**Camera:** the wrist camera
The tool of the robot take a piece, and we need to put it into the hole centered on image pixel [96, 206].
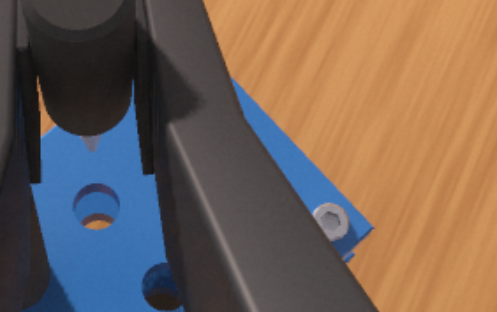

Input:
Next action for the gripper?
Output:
Swing the piece's upper end 5.8 degrees away from the camera, pivoting on its tip. Move the piece 6 mm towards the camera. Then guide it straight in.
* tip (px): (92, 147)
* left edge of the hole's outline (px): (73, 208)
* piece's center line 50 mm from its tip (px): (85, 67)
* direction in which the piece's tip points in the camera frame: [-0.03, 0.35, 0.94]
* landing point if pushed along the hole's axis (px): (93, 169)
